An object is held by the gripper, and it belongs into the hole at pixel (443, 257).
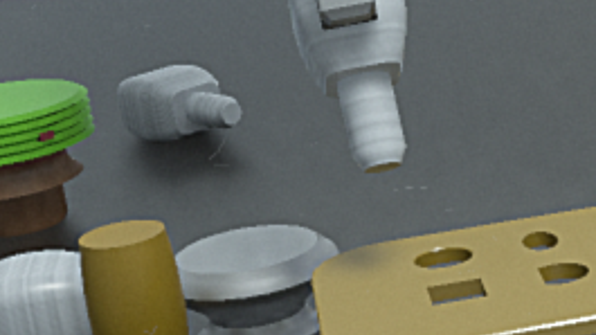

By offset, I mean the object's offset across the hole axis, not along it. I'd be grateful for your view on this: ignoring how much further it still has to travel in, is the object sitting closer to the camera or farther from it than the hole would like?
closer
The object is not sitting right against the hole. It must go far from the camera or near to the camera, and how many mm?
Far from the camera, by 8 mm.
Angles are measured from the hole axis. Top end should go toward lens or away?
toward
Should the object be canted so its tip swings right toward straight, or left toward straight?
Left
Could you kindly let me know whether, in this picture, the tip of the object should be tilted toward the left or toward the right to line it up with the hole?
The tip should be tilted toward the left.
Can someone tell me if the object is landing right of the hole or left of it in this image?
It's landing left of it.
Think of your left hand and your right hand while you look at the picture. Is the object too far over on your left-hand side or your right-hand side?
It's too far over on the left-hand side.
